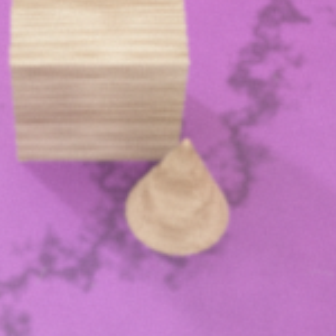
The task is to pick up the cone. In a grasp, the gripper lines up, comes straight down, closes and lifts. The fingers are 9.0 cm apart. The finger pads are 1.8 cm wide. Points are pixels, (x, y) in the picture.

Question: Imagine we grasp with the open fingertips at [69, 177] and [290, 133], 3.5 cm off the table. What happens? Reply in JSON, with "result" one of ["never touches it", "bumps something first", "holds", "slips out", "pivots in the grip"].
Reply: {"result": "holds"}
